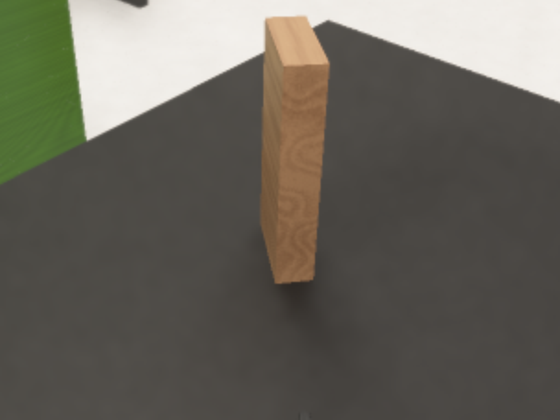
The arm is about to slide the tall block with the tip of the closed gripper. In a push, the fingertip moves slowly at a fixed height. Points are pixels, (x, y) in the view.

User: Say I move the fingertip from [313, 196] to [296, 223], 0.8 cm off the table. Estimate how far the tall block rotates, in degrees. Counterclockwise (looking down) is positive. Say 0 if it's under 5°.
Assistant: 12
